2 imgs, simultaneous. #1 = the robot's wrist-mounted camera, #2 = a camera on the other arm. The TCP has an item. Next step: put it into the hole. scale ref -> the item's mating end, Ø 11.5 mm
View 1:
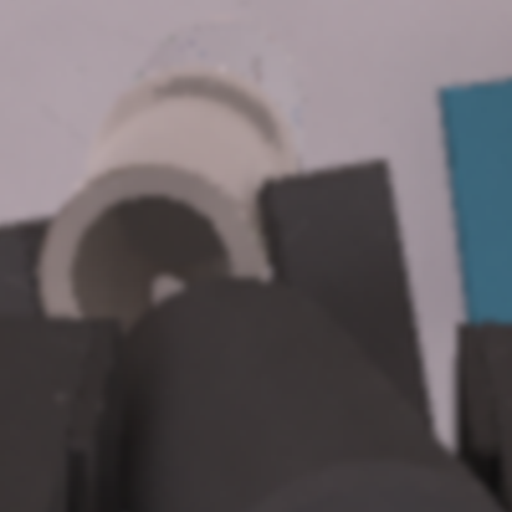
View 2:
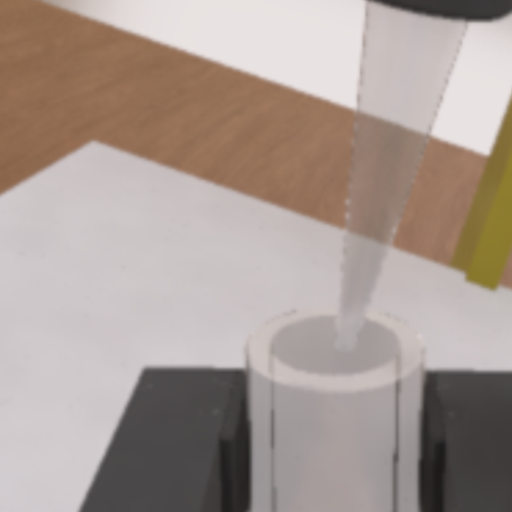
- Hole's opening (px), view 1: [151, 275]
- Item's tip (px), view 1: [165, 288]
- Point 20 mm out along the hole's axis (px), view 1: [132, 322]
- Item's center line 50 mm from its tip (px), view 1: [246, 431]
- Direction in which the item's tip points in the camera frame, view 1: [-0.16, -0.05, 0.99]
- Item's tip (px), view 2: [344, 346]
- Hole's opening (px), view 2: [335, 343]
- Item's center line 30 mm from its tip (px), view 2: [396, 108]
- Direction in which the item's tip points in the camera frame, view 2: [-0.19, 0.92, 0.34]
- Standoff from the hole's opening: 0.4 mm
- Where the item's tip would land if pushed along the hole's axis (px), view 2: [344, 349]
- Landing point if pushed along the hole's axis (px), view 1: [165, 287]

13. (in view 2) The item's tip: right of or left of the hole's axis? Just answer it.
Right

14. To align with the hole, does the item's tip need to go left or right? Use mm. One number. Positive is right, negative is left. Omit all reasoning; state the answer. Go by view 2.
-1.1

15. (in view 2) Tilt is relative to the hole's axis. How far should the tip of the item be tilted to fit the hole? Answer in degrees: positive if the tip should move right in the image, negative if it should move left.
+11°

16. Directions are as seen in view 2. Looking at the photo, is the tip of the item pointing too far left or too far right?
It's pointing too far left.

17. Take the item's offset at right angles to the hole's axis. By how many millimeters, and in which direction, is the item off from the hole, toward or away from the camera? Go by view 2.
1.4 mm toward the camera

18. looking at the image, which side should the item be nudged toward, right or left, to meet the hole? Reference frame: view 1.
left

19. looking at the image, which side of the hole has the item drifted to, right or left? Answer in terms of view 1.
right
